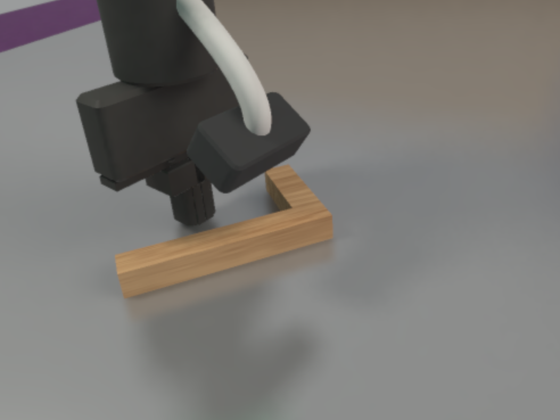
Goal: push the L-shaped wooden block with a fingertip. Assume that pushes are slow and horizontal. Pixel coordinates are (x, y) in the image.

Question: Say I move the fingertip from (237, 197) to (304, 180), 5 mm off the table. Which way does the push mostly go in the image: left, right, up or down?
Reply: right

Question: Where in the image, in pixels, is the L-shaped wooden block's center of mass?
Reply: (251, 228)

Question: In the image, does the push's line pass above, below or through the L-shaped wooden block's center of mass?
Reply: Above it

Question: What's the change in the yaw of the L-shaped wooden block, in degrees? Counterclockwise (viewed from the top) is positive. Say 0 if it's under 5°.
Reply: -25
